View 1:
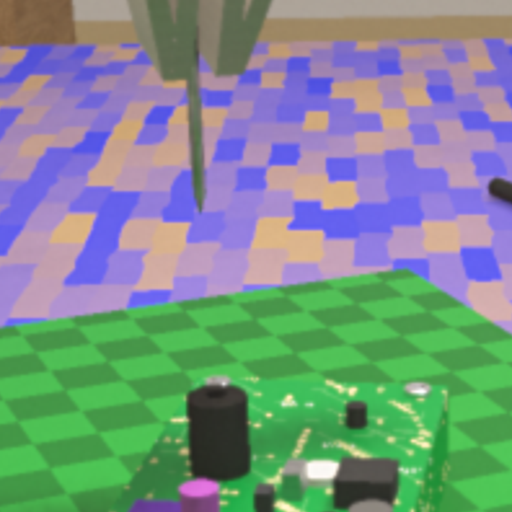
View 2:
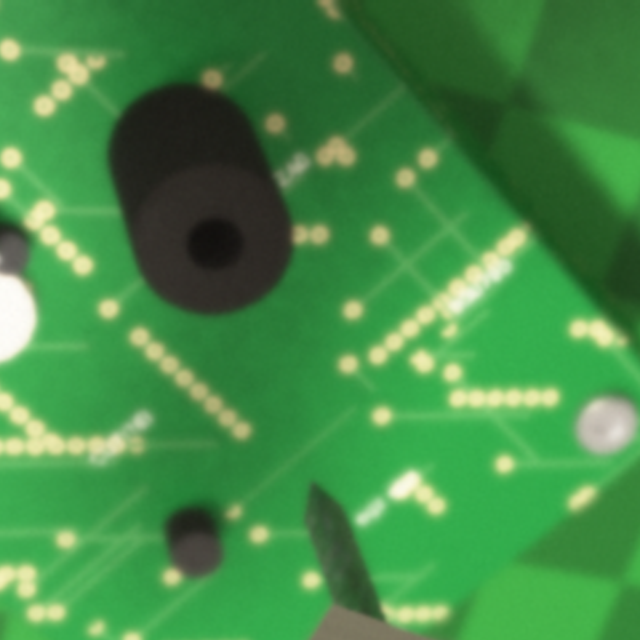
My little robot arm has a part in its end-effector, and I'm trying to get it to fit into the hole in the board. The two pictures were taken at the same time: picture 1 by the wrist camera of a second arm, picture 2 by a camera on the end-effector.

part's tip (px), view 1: [200, 213]
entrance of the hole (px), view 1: [216, 394]
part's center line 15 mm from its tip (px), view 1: [195, 121]
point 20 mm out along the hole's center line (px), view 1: [210, 281]
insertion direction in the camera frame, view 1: [0.01, 0.92, 0.39]
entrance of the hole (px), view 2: [215, 244]
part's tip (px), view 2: [312, 483]
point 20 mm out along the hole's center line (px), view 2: [268, 393]
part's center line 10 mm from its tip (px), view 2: [350, 585]
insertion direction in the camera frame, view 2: [-0.28, -0.61, 0.74]
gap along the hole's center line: 31.8 mm
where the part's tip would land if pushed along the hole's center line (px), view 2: [221, 230]
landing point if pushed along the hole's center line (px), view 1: [210, 394]
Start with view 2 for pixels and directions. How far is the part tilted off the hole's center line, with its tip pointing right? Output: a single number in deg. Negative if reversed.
0
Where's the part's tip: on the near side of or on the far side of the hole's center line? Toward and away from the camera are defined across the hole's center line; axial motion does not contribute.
near side
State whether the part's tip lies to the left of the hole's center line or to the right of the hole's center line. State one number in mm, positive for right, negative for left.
0.7
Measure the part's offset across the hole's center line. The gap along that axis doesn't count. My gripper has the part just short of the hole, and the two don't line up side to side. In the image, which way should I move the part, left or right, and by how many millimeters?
Left, 0.7 mm
